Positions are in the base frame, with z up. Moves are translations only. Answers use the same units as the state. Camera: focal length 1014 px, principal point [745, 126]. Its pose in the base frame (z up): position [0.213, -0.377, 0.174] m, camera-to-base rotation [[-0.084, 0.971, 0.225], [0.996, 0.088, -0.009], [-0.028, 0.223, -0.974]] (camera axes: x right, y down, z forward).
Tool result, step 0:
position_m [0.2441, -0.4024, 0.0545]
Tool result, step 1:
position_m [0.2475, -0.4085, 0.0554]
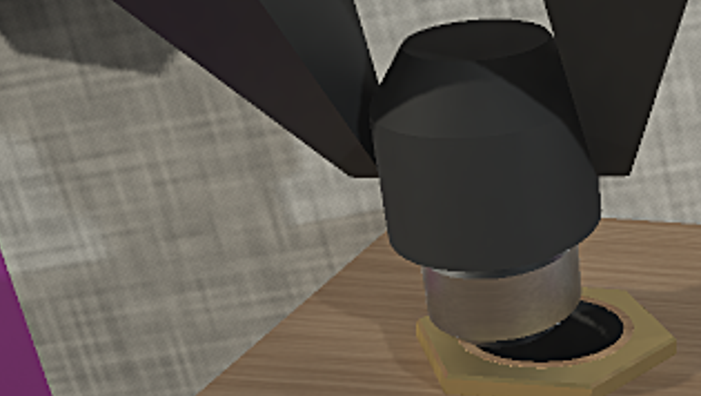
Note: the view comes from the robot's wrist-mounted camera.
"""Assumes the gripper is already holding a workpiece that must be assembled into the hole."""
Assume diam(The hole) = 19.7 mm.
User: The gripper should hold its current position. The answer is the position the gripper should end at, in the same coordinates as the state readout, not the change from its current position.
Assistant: [0.2475, -0.4085, 0.0554]

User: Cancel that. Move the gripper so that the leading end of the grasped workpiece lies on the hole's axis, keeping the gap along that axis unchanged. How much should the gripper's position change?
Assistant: [-0.0001, 0.0048, -0.0007]

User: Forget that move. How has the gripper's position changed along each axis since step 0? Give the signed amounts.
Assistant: [0.0034, -0.0061, 0.0009]
